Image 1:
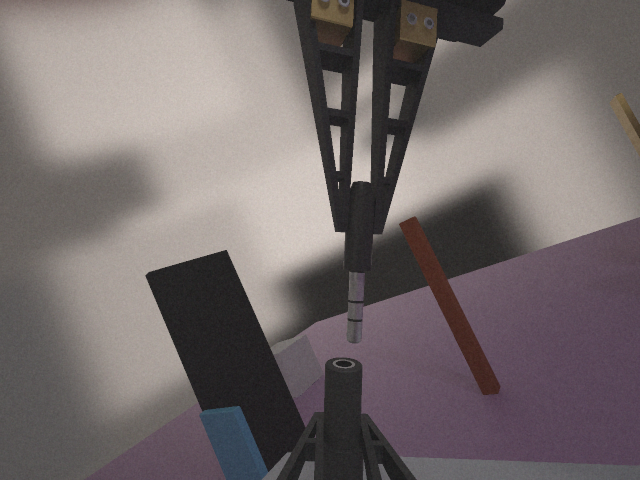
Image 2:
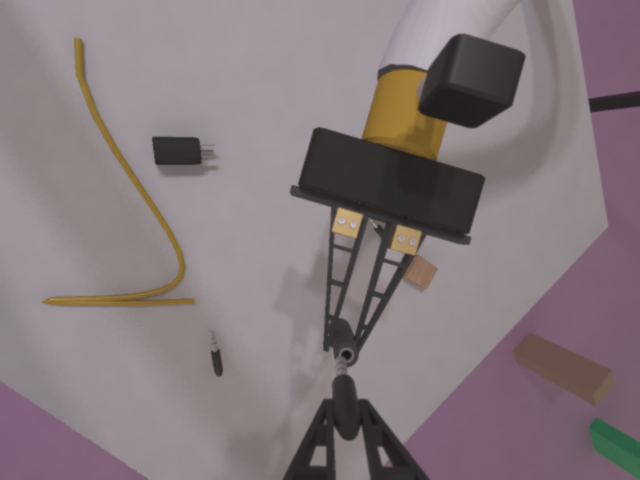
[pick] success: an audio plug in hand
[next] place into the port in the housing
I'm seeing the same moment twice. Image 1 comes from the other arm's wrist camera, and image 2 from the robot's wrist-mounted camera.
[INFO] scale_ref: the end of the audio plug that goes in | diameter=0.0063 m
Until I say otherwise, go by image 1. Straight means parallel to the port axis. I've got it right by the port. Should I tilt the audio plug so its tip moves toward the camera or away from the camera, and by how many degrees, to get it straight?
Tip away from the camera, 3°
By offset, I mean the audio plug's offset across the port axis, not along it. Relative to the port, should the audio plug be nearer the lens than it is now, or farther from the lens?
Nearer
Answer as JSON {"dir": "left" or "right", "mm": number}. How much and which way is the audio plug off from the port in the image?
{"dir": "right", "mm": 4}
